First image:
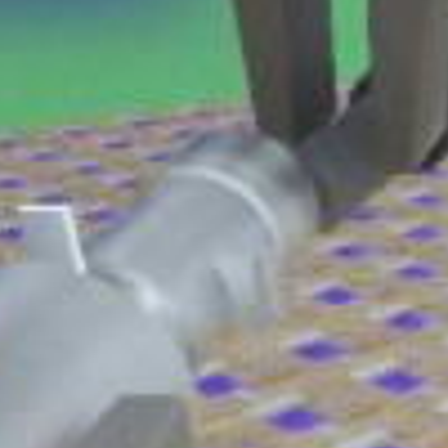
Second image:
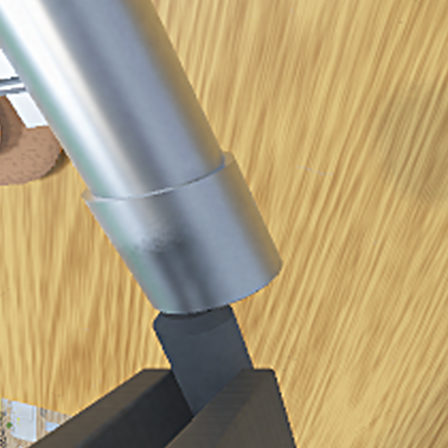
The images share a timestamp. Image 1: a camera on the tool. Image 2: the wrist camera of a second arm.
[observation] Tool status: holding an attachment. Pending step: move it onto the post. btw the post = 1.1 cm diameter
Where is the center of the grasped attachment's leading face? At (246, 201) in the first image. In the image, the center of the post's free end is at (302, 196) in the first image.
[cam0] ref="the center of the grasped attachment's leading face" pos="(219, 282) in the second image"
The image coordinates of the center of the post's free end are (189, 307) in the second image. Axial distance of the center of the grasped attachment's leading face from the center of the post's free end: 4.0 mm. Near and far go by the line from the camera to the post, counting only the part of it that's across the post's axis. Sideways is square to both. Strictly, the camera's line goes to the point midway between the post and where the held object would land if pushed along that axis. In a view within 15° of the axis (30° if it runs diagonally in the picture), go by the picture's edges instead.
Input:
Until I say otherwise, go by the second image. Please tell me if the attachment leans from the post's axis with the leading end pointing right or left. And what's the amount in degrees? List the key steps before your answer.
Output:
Leading end at (219, 282)
30 mm back along its center line: (89, 42)
If it were straight, that would be at (131, 39)
The difference has a component of 42.7 px left
At about 10.3 px/mm, that's 42.7 / 10.3 = 4.1 mm
Its tail end leans asin(4.1 / 30) = 8° that way, so its leading end points right
Answer: right, 8 degrees
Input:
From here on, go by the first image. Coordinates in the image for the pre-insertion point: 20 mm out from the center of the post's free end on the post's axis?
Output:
(230, 253)
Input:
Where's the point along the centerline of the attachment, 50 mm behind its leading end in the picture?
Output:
(75, 377)
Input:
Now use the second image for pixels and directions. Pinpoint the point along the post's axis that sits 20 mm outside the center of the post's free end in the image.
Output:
(132, 167)
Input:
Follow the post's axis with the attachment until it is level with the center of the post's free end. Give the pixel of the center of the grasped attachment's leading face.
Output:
(228, 307)
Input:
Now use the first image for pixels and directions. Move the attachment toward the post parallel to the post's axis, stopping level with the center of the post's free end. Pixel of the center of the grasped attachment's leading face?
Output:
(260, 191)
